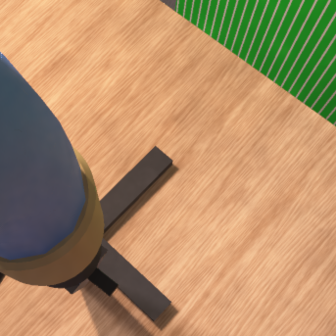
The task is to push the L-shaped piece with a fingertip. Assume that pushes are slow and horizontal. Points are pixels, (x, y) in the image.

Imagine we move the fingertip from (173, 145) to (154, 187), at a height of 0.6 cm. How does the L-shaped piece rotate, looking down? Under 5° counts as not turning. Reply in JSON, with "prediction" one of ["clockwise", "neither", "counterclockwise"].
{"prediction": "neither"}
